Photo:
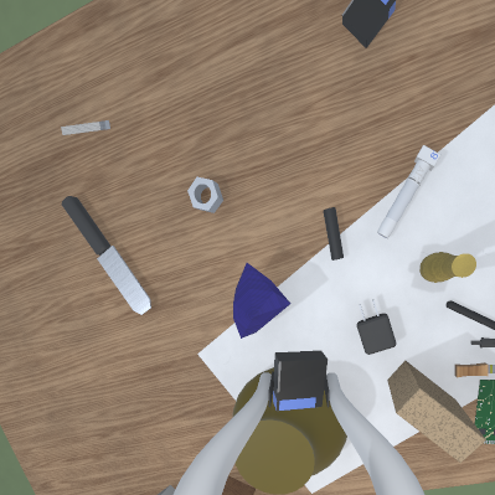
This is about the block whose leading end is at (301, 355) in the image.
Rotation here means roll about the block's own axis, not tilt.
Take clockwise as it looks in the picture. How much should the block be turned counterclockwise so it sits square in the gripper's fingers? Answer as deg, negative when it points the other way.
-15
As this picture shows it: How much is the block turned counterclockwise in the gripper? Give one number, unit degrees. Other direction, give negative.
15
